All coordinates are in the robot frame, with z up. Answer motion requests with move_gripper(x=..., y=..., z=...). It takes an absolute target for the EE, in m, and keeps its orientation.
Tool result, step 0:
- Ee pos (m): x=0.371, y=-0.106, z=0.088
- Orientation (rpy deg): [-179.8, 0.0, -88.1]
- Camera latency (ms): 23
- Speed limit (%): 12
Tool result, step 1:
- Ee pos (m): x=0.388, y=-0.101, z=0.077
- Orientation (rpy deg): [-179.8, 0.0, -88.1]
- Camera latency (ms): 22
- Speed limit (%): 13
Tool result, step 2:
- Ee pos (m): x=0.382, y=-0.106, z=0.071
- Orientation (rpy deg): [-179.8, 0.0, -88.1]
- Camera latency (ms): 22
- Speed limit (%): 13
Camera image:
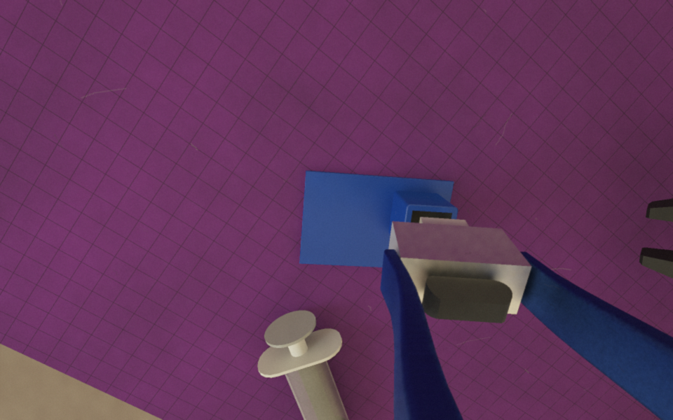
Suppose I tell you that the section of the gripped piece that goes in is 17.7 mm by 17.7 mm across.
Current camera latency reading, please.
22 ms

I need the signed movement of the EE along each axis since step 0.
x=0.011, y=0.000, z=-0.017

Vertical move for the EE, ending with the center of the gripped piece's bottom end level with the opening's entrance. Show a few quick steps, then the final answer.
Now at x=0.382, y=-0.106, z=0.071
Move by x=0.000, y=0.000, z=-0.014
x: 0.382 + 0.000 = 0.382
y: -0.106 + 0.000 = -0.106
z: 0.071 - 0.014 = 0.057
Final answer: move_gripper(x=0.382, y=-0.106, z=0.057)
